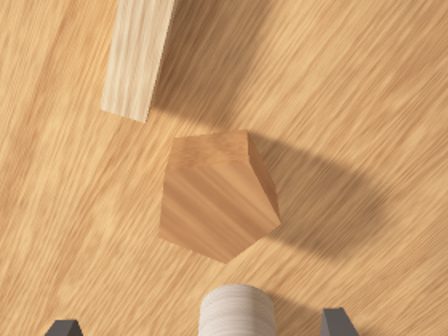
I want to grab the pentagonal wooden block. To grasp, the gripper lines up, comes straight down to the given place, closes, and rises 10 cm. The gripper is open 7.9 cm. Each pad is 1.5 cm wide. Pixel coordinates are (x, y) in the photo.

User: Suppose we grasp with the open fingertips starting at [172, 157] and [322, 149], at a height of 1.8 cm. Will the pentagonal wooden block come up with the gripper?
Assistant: No.
